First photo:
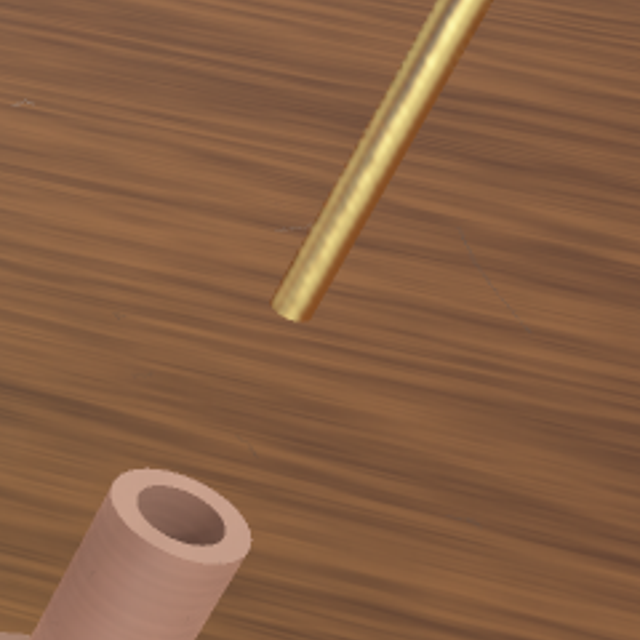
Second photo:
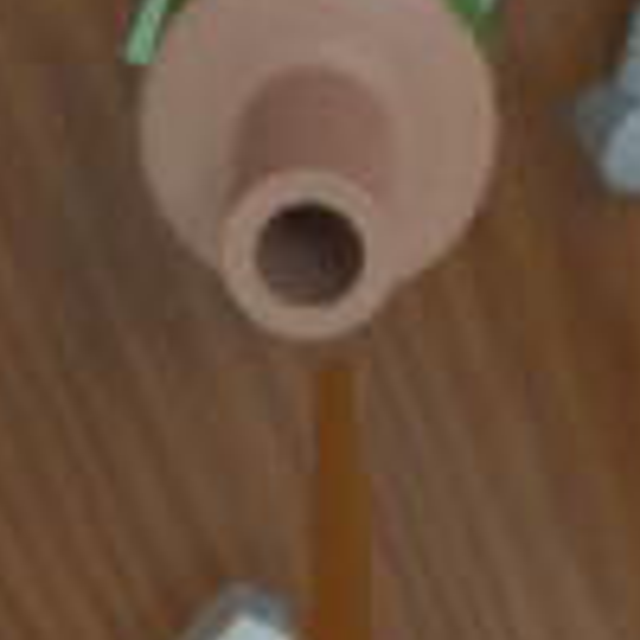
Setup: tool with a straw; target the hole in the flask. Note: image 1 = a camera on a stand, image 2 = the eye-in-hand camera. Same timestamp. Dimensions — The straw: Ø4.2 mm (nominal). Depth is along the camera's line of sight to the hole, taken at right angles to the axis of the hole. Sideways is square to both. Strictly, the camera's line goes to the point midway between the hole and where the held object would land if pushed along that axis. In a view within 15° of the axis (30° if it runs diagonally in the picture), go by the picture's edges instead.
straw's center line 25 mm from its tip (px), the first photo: (419, 79)
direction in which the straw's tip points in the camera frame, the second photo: [0.00, -0.55, 0.84]
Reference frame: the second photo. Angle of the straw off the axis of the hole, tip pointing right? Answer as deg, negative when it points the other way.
-0.7
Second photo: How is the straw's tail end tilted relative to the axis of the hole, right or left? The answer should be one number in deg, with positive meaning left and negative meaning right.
-0.7
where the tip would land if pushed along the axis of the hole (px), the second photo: (344, 257)
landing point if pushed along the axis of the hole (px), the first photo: (167, 526)
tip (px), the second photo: (340, 383)
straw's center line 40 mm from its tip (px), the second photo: (340, 631)
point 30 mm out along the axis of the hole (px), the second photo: (299, 392)
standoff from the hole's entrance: 28.0 mm
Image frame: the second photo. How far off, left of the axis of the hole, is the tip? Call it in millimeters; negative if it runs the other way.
-3.2
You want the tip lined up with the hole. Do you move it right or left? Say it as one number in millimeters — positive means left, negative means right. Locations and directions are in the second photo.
3.2
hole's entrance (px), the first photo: (181, 515)
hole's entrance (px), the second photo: (308, 256)
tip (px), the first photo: (290, 309)
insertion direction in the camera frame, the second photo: [0.01, -0.55, 0.84]
